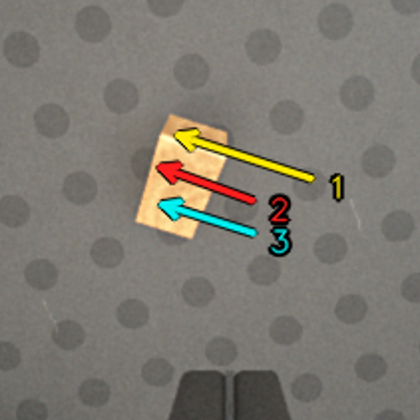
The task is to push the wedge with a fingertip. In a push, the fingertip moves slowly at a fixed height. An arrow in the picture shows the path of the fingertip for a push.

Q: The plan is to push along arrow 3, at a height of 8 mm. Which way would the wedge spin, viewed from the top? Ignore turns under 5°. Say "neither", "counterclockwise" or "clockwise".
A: clockwise
